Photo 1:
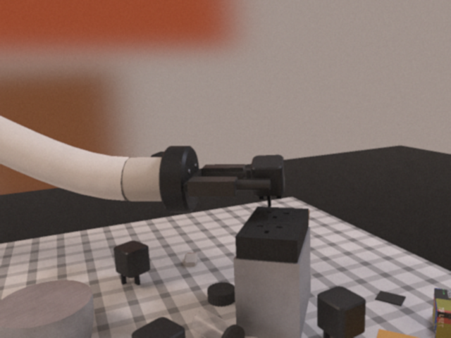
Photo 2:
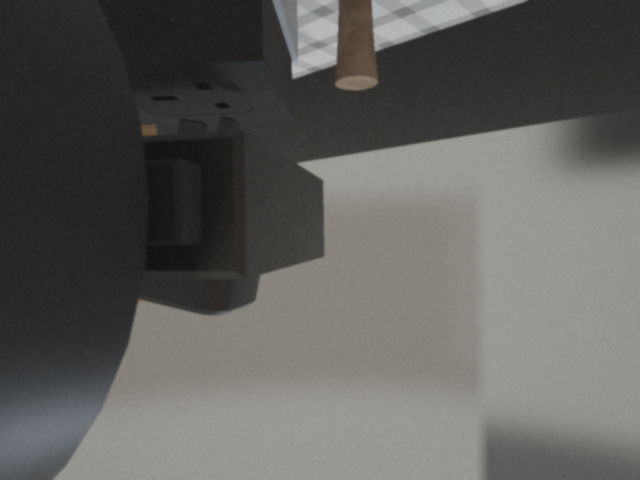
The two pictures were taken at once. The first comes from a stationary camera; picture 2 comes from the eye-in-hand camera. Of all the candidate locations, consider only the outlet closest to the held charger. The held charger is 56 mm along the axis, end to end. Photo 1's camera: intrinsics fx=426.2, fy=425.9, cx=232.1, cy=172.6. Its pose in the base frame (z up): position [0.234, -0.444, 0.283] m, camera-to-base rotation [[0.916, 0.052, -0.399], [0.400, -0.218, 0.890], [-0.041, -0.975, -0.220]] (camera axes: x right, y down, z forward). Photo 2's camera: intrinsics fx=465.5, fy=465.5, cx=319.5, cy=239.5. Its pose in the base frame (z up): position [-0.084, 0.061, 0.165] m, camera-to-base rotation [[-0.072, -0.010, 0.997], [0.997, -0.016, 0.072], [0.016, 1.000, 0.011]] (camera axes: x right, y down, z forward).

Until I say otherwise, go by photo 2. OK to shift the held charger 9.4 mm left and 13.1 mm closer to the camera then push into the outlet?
Not yet. That move goes the wrong way. Swing the held charger's tail end 11° right and 4° closer to the camera, pivoting on its leading end. Turn it 7° clockwise, as seen from its tail end. Move the held charger 9.4 mm left and 13.1 mm farther from the camera. Then push it straight in.
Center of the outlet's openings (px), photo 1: (275, 215)
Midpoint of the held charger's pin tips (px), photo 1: (270, 202)
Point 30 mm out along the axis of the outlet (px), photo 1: (275, 191)
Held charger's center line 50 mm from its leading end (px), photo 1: (267, 165)
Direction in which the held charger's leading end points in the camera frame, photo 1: [0.10, 0.91, 0.41]
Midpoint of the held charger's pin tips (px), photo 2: (215, 124)
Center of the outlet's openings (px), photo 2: (185, 97)
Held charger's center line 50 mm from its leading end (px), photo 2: (186, 277)
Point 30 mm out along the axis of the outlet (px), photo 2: (187, 185)
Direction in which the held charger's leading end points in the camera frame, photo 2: [0.19, -0.98, -0.02]
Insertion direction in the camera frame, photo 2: [-0.02, -1.00, -0.01]
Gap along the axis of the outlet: 11.9 mm
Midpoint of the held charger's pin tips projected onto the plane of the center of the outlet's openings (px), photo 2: (214, 87)
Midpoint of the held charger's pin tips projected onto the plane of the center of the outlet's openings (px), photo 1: (270, 211)
